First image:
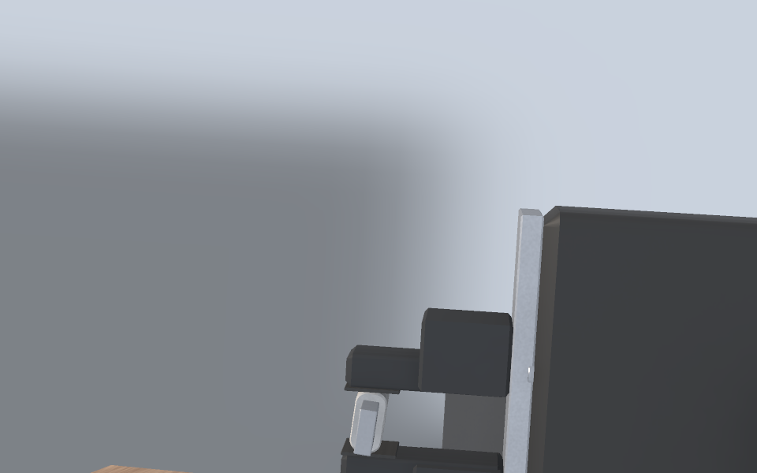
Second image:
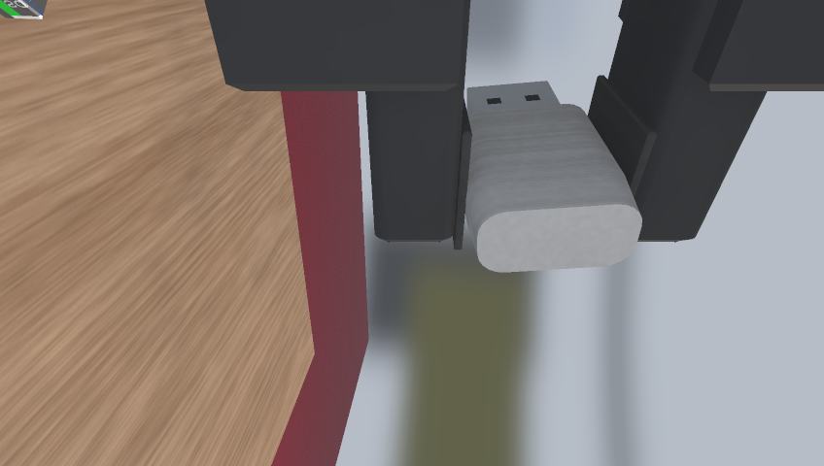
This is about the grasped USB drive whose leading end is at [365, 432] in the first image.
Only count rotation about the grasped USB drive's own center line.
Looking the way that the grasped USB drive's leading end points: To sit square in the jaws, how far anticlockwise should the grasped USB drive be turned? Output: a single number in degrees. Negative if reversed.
-5
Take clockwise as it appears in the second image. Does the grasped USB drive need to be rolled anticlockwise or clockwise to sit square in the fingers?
clockwise
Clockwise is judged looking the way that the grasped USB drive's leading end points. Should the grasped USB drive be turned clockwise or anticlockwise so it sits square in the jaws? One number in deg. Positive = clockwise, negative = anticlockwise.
5
